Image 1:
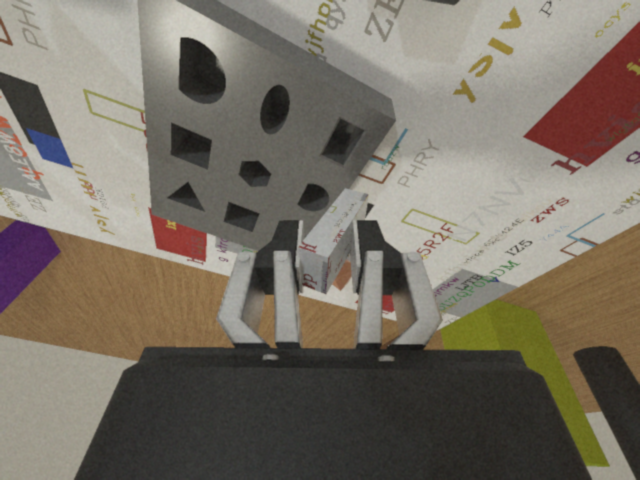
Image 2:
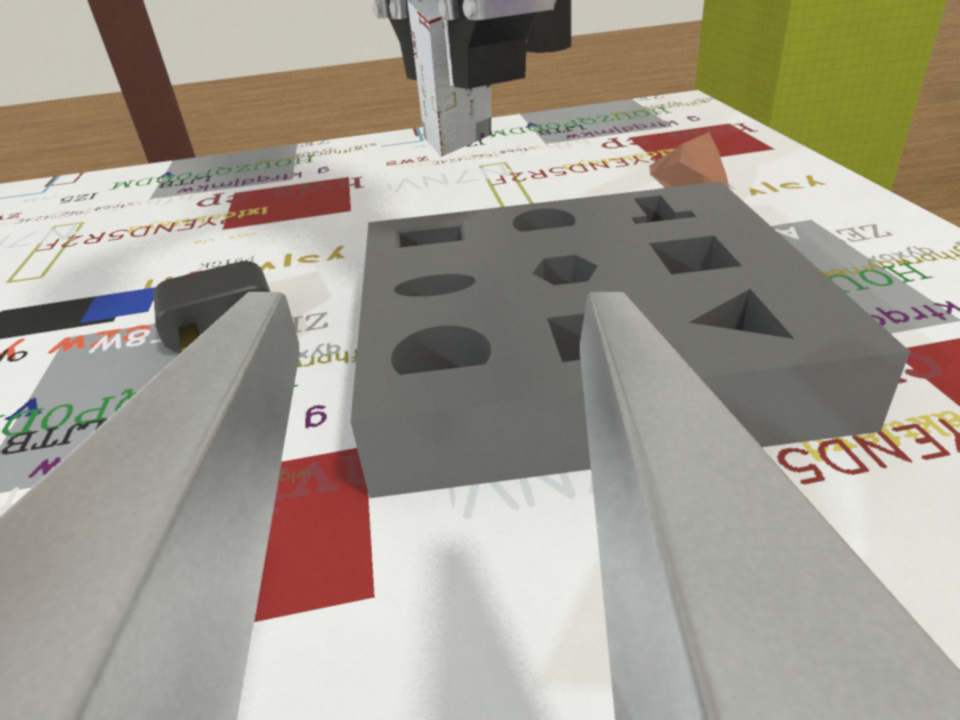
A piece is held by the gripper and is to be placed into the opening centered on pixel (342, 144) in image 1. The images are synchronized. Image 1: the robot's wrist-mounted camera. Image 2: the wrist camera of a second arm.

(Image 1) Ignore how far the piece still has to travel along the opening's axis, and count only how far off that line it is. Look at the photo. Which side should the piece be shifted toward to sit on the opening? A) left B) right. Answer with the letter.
A
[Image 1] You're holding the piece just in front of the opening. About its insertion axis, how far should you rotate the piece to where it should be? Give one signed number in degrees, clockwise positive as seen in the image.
+26°
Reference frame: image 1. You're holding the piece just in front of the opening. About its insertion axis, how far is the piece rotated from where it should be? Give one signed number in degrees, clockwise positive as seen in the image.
-26°
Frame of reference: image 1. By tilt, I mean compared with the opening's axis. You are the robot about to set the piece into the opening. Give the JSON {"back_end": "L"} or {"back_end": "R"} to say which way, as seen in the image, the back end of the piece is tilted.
{"back_end": "L"}
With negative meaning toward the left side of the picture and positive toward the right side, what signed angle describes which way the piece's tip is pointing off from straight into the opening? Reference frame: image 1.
+19°
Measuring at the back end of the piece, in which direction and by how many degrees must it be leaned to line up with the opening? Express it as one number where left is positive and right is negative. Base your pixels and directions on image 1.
-19°
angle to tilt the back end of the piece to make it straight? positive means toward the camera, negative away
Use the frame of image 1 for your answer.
-9°
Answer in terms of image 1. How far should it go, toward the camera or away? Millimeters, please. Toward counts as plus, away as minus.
+21.3 mm
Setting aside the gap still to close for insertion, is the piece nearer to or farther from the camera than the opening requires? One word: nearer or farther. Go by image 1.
farther
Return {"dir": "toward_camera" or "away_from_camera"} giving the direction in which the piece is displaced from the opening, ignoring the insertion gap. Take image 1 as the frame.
{"dir": "away_from_camera"}
